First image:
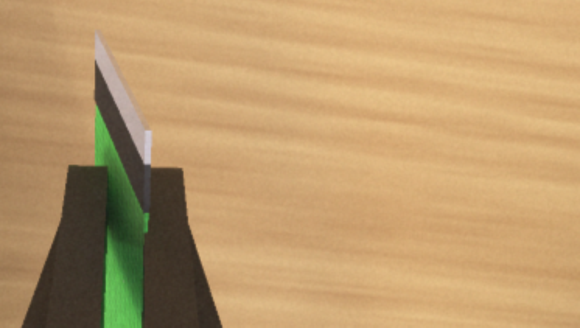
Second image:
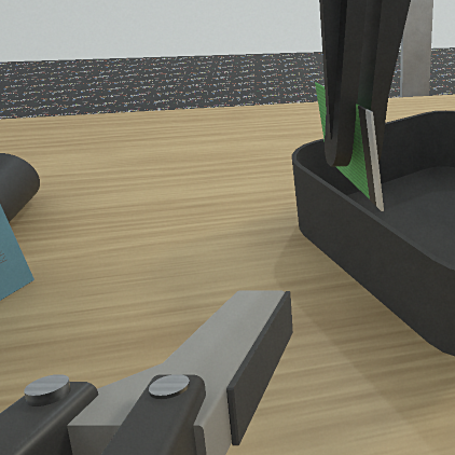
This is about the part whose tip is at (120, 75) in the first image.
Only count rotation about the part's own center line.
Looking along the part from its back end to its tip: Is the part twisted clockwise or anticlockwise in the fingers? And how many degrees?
clockwise, 13°

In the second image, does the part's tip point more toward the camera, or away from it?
toward

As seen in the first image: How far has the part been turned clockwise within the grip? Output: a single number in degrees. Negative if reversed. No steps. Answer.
-13

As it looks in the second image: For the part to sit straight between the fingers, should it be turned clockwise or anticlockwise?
clockwise

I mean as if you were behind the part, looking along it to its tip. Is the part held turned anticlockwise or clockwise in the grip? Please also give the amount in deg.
clockwise, 13°
